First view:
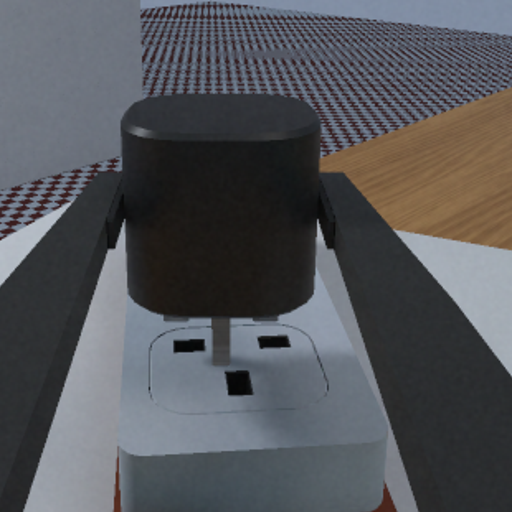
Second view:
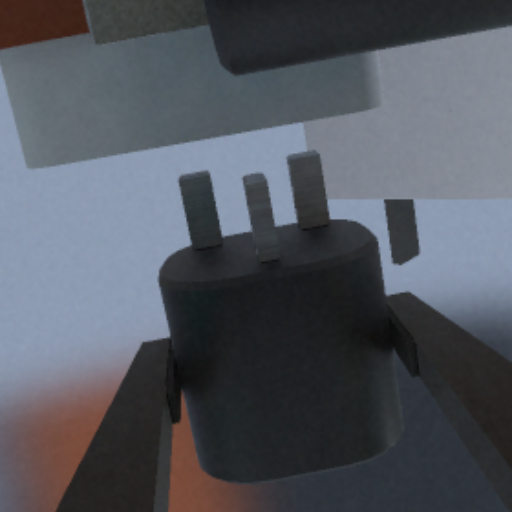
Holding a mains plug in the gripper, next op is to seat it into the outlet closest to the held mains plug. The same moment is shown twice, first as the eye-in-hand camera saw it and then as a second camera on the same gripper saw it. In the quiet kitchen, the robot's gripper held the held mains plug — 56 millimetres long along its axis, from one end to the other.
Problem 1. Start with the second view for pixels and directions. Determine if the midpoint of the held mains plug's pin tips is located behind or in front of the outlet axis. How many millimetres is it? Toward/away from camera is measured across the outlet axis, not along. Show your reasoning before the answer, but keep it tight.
The second view: tip at (251, 170), outlet at (221, 118)
The first view: tip at (220, 339), outlet at (235, 364)
Let g be the gap along the axis, d the offset away from the second view's camera, and s the offset to the right in the second view
s ≈ 3.7 mm
In the second view it looks 10.5 mm out along the axis: 1.0 g - 0.09 d = 10.5
In the first view it looks 5.8 mm out along the axis: 0.83 g + 0.55 d - 0.03 s = 5.8
Solving: g = 10.1 mm, d = -4.5 mm
Final answer: in front, 4.5 mm

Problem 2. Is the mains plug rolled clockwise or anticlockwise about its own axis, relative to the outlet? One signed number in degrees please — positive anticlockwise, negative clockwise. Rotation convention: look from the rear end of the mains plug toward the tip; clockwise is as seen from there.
-5

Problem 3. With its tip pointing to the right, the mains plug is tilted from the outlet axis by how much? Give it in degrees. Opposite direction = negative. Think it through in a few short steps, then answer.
Tip at (251, 170)
50 mm back along its center line: (294, 410)
If it were straight, that would be at (294, 410)
The difference has a component of 0.0 px to the left
At about 4.88 px/mm, that's 0.0 / 4.88 = 0.0 mm
Its rear end leans asin(0.0 / 50) = 0° that way
Final answer: 0

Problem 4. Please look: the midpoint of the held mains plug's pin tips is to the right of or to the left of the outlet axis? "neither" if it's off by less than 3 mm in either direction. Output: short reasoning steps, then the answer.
Tip at (251, 170), outlet at (221, 118)
Gap along the axis ≈ 10.1 mm
Pushed straight in, it lands at (241, 116)
Its miss has a component of 19.9 px to the right
Scale that way ≈ 5.35 px/mm
Offset = 19.9 / 5.35 = 3.7 mm
Final answer: right
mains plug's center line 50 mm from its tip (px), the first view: (220, 137)
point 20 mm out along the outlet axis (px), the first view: (236, 292)
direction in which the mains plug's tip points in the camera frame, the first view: [0.00, 0.95, 0.31]
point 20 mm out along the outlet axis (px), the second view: (240, 219)
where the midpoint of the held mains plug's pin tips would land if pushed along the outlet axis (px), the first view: (220, 375)
